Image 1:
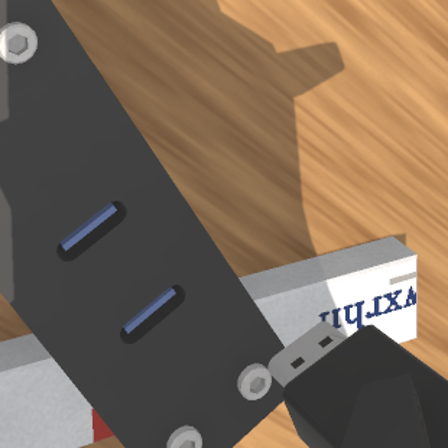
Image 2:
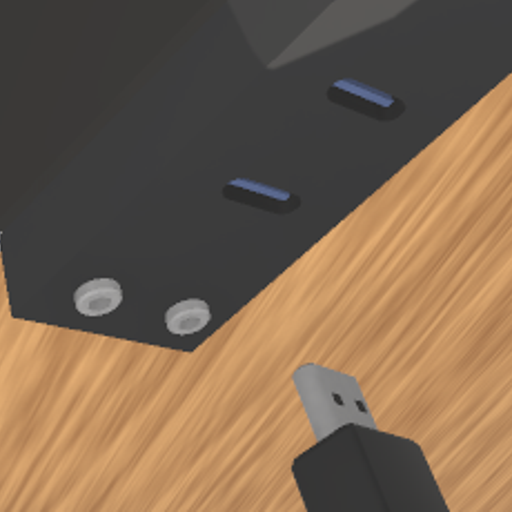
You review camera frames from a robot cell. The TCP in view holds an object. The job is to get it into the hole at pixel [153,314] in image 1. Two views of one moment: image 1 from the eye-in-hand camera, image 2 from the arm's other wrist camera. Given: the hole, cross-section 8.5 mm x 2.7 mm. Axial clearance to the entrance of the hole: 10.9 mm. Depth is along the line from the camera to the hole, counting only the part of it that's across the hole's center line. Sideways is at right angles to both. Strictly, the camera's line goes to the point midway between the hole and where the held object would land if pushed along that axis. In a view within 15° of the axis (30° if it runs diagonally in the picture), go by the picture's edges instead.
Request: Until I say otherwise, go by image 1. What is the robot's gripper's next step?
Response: Tilt the object's back end 4 deg left, pivoting on its tip. Turn it 10 deg counterclockwise, as seen from its back end. Shift the object 9 mm left and 8 mm toward the camera. Then guide it straight in.

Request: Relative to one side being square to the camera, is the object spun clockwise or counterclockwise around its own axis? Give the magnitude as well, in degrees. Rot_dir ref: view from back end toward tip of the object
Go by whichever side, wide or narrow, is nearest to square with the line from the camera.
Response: 21 deg clockwise
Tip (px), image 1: [299, 347]
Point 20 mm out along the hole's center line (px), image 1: [228, 415]
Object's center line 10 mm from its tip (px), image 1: [351, 392]
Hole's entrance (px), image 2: [262, 197]
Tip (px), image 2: [323, 375]
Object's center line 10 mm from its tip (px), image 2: [369, 485]
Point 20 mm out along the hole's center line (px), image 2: [338, 412]
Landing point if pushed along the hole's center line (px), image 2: [286, 270]
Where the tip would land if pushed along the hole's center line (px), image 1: [254, 300]

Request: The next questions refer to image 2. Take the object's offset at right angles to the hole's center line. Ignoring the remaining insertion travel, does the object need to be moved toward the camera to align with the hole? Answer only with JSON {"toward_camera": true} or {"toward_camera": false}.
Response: {"toward_camera": true}

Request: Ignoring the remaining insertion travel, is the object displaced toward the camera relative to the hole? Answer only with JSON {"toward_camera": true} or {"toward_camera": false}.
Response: {"toward_camera": false}
